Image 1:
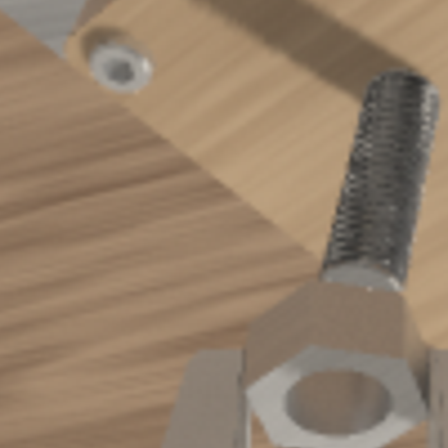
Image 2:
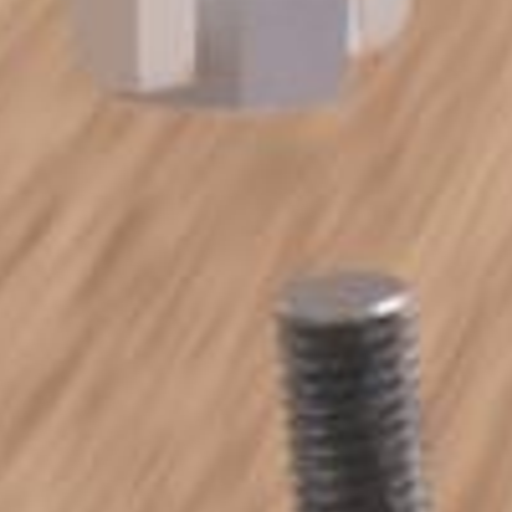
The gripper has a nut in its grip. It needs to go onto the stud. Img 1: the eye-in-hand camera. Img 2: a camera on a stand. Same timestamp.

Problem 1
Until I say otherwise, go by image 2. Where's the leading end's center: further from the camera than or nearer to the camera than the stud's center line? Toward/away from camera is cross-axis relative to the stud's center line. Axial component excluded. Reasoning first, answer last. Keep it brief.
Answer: Image 2: leading end at (221, 94), stud at (342, 292)
Image 1: leading end at (338, 334), stud at (359, 294)
Let g be the gap along the axis, d the offset away from image 2's camera, and s the offset to the right in image 2
s ≈ -5.6 mm
In image 2 it looks 11.6 mm out along the axis: 0.95 g + 0.32 d = 11.6
In image 1 it looks 3.5 mm out along the axis: 0.77 g - 0.47 d + 0.44 s = 3.5
Solving: g = 10.6 mm, d = 4.7 mm
Final answer: further
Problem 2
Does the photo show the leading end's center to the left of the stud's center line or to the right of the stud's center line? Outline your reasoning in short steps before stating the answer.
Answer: Leading end at (221, 94), stud at (342, 292)
Gap along the axis ≈ 10.7 mm
Pushed straight on, it lands at (239, 275)
Its miss has a component of 101.1 px to the left
Scale that way ≈ 17.91 px/mm
Offset = 101.1 / 17.91 = 5.6 mm
Final answer: left
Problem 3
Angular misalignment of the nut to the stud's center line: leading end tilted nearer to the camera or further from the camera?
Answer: nearer
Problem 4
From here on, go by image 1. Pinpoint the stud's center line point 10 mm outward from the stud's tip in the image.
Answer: (339, 384)
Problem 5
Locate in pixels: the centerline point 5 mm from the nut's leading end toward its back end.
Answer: (338, 384)
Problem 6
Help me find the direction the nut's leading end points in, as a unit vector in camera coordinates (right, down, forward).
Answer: [-0.03, -0.64, 0.77]
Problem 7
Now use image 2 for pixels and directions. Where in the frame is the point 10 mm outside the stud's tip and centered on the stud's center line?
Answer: (326, 122)
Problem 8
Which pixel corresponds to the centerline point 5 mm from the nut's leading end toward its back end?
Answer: (223, 6)
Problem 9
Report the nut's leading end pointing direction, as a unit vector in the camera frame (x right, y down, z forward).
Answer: [0.00, 0.98, 0.19]
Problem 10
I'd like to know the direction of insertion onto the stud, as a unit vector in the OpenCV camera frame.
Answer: [0.12, 0.94, 0.31]
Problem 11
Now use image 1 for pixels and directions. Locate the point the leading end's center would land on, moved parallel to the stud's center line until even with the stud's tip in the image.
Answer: (361, 237)
